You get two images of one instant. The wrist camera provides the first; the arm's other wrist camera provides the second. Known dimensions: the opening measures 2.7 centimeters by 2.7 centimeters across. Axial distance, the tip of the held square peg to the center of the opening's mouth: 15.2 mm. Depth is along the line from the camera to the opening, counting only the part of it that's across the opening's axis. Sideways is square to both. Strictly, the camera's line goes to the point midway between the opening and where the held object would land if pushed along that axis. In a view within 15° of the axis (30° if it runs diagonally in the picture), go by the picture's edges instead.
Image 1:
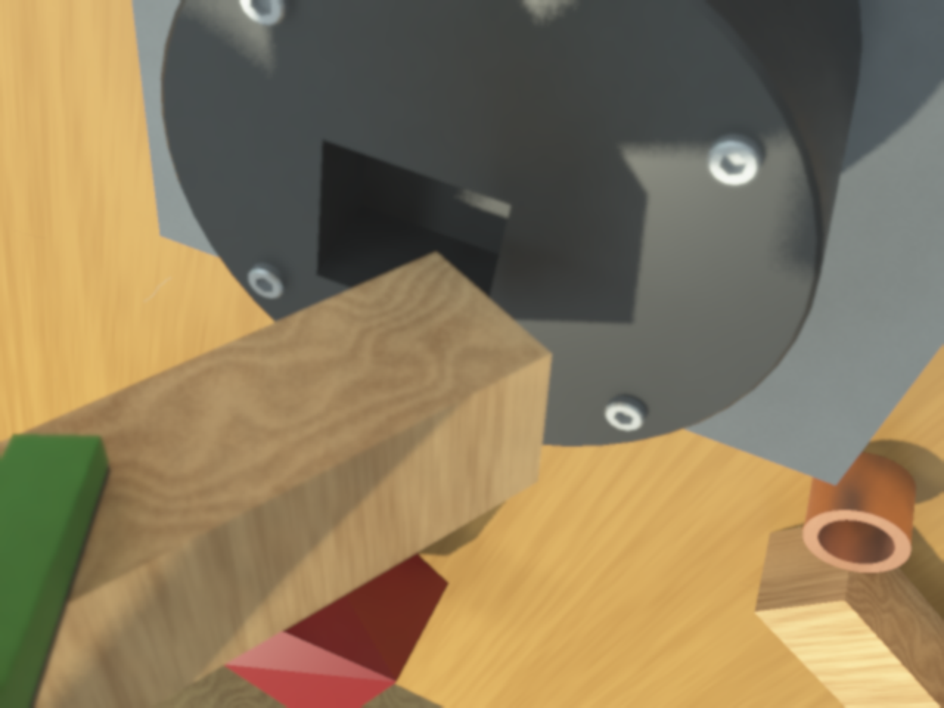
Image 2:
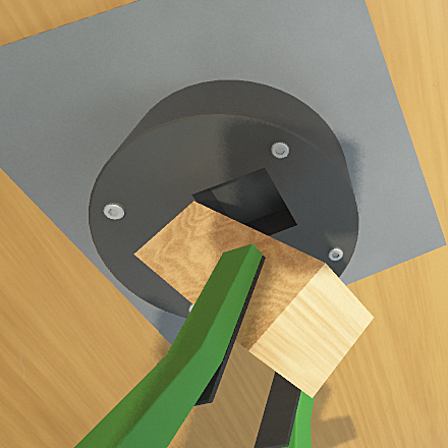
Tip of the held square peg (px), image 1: (487, 368)
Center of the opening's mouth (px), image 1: (406, 243)
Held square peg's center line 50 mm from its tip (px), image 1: (131, 548)
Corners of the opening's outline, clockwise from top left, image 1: (322, 139), (510, 205), (480, 335), (316, 275)
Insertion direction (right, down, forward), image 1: [0.33, -0.70, 0.63]
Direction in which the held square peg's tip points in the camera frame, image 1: [0.80, -0.40, 0.45]
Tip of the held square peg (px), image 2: (191, 249)
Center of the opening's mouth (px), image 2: (247, 210)
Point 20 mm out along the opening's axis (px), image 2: (242, 240)
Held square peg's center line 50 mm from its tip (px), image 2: (263, 296)
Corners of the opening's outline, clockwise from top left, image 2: (191, 194), (264, 167), (297, 225), (231, 250)
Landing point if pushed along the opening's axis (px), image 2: (198, 225)
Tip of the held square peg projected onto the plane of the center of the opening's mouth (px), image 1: (522, 291)
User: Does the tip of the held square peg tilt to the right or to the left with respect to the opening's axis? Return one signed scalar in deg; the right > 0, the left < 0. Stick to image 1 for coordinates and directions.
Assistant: 33
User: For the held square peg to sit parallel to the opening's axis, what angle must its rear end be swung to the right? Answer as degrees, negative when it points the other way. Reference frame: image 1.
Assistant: 33
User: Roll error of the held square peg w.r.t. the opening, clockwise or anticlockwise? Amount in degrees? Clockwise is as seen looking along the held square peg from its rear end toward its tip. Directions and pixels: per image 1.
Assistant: Anticlockwise, 10°
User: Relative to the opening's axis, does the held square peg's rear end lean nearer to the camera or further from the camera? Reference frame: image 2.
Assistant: Nearer
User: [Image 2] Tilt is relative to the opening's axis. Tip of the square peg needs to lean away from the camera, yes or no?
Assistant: No
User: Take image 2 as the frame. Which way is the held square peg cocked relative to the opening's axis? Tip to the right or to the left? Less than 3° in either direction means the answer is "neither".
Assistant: Left
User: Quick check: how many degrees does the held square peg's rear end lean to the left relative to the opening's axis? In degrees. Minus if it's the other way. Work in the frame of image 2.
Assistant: -25
